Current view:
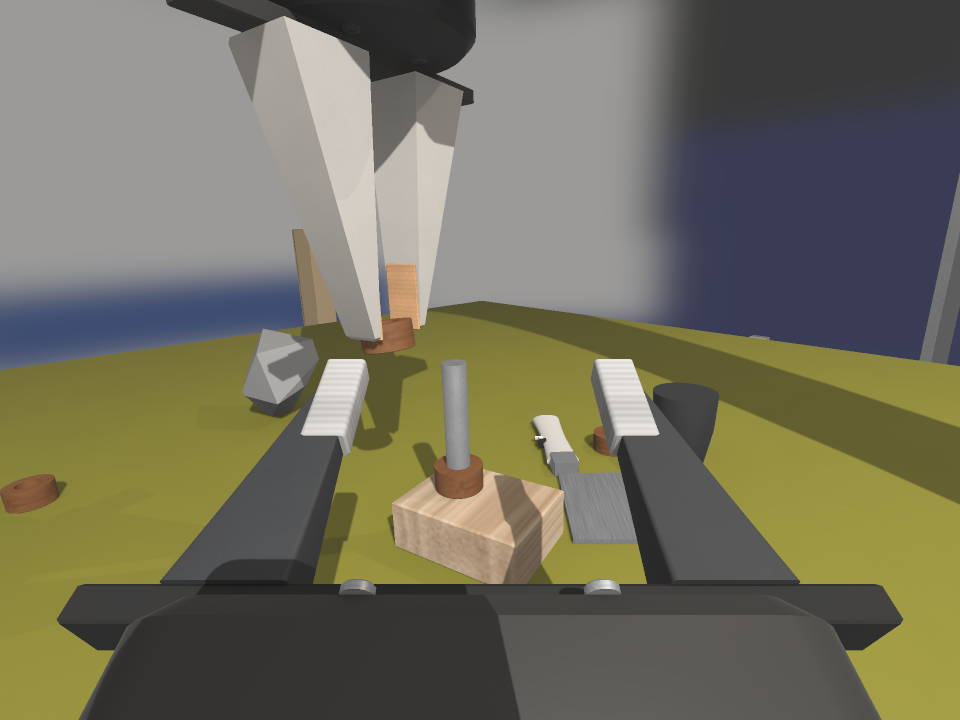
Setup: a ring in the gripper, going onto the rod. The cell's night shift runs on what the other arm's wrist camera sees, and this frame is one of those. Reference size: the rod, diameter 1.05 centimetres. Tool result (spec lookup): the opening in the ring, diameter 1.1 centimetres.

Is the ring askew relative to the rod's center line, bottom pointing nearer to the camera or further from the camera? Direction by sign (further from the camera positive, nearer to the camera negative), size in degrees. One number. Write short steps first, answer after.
If it were straight, the ring would be seen about 77° from end-on
It's seen about 82° from end-on
Its back end leans 82 - 77 = 5° further from the camera, so its bottom points nearer to the camera
So: -5
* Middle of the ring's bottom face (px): [389, 348]
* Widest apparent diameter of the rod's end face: 25 px
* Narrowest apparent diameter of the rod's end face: 7 px
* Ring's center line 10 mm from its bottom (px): [385, 324]
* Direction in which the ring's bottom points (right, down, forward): [0.13, 0.97, 0.19]
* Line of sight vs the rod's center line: 75°
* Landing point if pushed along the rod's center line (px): [390, 366]
